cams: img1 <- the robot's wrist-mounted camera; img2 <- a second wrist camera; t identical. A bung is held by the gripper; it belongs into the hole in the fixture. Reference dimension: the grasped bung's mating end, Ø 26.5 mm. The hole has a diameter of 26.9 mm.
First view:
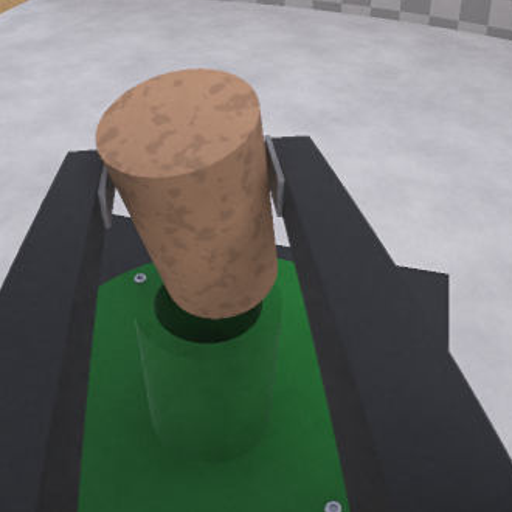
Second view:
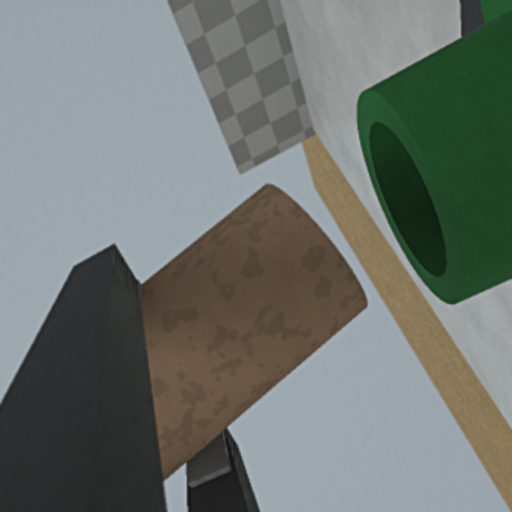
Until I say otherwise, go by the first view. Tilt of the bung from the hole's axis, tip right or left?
Right
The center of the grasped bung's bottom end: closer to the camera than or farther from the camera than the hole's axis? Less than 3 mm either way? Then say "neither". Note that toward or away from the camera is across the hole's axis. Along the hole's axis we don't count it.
Closer
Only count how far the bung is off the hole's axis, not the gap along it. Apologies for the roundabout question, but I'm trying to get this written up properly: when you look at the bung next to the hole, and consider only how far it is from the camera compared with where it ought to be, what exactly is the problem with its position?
It's too close to the camera
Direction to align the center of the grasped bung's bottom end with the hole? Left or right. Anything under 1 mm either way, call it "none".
Left
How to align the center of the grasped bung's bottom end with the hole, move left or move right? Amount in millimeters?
Left, 3 mm
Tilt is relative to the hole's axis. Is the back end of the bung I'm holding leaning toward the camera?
Yes.
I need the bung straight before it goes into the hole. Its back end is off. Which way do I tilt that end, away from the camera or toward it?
Away from the camera.
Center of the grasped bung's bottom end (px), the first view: (221, 270)
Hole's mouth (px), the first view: (208, 302)
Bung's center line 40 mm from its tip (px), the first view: (180, 131)
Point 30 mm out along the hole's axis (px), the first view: (205, 204)
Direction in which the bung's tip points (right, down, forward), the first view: [0.22, 0.69, 0.69]
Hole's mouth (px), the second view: (405, 201)
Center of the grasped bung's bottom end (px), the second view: (314, 247)
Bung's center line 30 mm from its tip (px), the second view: (169, 368)
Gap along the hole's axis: 16 mm
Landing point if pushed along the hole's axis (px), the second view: (416, 196)
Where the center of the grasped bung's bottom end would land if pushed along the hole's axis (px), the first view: (221, 320)
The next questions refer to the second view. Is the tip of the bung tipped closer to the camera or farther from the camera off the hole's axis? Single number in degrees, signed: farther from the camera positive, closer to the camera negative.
5
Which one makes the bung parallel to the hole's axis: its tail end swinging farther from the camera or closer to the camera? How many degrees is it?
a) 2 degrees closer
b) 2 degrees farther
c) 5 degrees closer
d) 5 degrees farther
d
